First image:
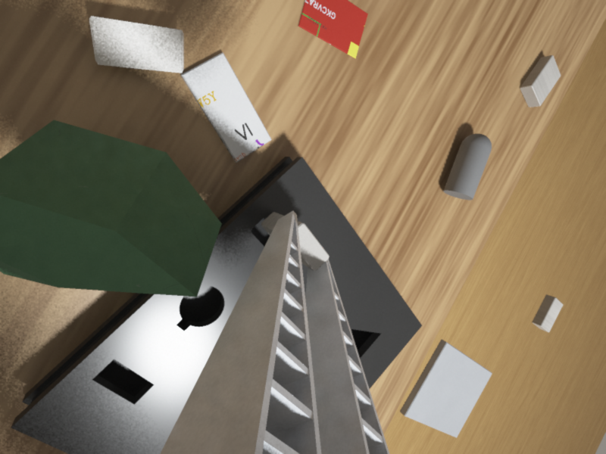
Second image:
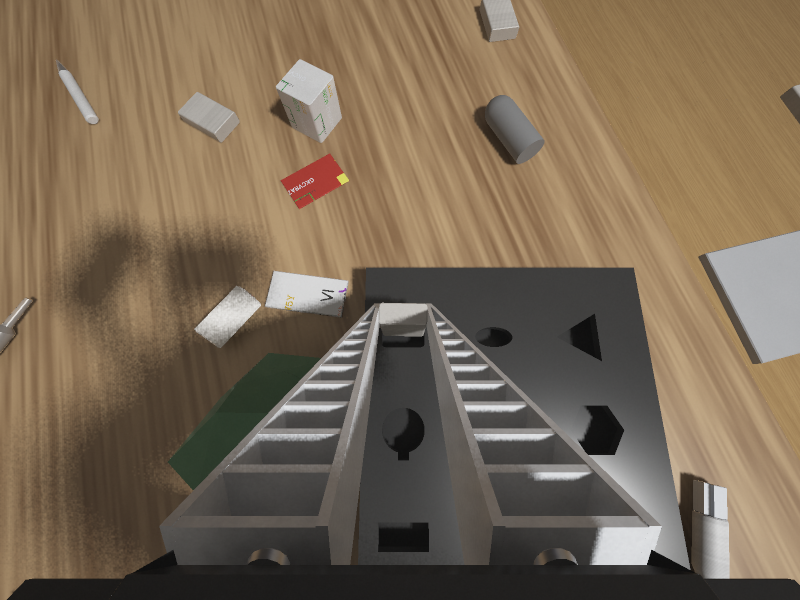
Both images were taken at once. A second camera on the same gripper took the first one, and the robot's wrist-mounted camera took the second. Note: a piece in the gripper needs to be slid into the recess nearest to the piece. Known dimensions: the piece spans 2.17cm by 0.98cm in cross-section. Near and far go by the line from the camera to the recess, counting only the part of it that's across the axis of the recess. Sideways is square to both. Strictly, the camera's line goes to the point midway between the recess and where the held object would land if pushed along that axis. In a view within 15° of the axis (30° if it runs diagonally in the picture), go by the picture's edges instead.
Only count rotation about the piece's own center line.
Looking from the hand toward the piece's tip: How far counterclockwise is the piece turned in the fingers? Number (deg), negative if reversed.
-1
